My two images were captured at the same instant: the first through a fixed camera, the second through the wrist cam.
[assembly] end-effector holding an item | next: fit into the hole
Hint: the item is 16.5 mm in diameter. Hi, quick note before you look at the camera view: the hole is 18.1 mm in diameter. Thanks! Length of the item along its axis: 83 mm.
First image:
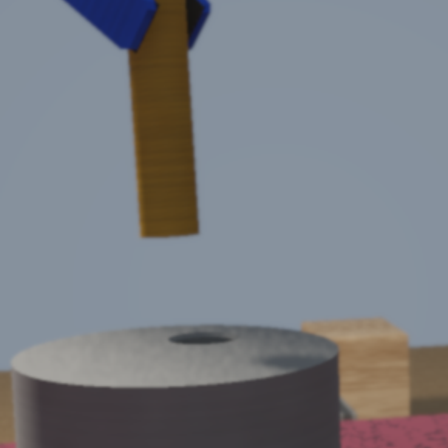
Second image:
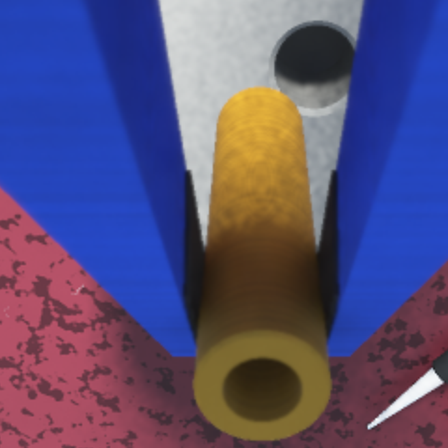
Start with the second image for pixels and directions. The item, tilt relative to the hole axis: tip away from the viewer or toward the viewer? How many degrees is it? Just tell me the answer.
2° away
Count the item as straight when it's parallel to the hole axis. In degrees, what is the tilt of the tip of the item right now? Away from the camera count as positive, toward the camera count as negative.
+2°
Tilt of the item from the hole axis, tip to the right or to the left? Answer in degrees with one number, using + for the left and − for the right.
0
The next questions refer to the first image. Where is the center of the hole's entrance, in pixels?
[203, 338]
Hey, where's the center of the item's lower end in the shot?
[170, 235]
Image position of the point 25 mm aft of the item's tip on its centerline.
[164, 144]
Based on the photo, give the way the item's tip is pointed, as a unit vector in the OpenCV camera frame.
[0.06, 0.99, 0.11]
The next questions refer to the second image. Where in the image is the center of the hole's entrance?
[315, 70]
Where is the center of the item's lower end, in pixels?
[259, 130]
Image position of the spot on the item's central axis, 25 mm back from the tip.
[260, 185]
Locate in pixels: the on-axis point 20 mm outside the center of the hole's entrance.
[320, 106]
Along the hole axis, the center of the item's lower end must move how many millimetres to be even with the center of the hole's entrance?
30.8 mm
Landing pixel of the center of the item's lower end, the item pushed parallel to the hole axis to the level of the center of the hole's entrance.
[259, 71]
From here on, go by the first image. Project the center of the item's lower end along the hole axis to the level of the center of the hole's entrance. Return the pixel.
[174, 344]
